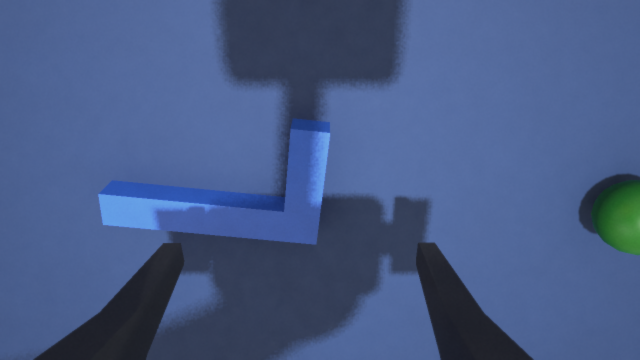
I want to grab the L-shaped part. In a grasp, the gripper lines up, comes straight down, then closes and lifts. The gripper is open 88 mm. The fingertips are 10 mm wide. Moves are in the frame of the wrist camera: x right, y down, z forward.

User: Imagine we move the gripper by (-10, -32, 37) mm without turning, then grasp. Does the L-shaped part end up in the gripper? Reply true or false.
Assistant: true

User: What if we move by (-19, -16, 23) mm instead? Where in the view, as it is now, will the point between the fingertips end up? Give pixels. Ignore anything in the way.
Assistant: (257, 204)

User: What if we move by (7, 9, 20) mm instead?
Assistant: (317, 265)

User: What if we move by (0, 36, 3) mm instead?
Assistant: (299, 344)

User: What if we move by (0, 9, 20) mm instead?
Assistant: (300, 264)
